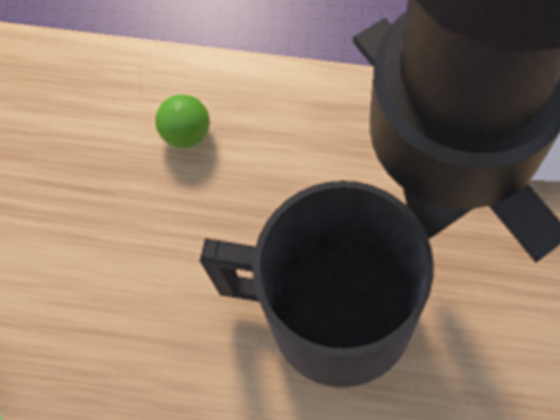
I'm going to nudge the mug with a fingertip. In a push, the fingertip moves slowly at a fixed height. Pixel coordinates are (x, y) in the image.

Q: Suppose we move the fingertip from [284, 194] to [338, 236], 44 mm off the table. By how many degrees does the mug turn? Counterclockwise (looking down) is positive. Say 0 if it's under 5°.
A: -16
